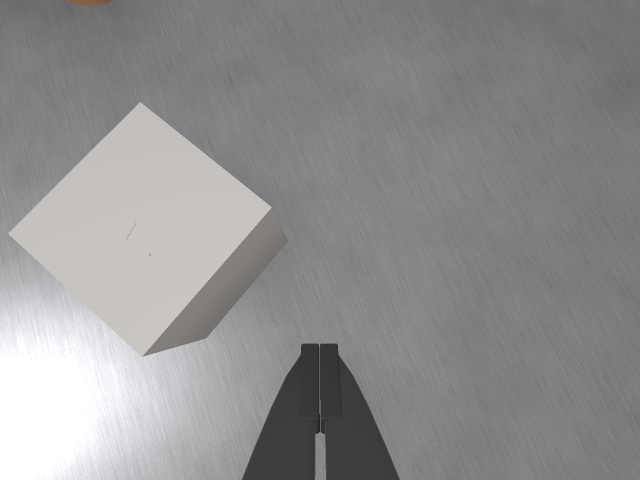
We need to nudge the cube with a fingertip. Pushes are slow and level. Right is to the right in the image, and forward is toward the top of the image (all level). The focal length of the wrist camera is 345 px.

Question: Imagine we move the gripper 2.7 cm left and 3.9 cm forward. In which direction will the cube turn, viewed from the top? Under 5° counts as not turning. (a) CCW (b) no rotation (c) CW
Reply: a

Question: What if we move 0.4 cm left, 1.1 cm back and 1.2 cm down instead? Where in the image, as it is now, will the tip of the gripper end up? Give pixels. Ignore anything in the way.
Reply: (309, 374)
